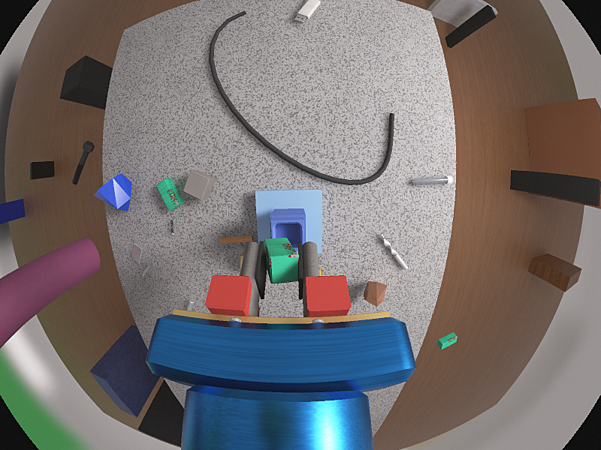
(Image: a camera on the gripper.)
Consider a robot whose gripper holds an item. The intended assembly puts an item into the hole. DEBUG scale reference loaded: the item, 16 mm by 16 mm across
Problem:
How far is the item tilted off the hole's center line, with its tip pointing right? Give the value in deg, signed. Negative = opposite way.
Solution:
-12

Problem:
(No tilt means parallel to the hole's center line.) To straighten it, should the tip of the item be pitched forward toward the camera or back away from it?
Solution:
The tip should be pitched forward toward the camera.

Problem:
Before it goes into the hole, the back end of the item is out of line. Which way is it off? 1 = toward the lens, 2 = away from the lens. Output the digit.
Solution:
1
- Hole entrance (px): (287, 236)
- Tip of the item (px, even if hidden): (275, 249)
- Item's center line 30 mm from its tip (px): (282, 265)
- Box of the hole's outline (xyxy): [274, 223, 300, 248]
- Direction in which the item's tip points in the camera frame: [-0.24, -0.20, 0.95]
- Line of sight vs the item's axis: 19°

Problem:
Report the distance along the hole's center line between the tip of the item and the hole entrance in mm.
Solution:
Hard to tell at this size: about 18 to 37 mm. A closer look would settle it.
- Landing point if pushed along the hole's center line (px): (279, 235)
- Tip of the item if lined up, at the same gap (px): (286, 249)
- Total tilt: 13°
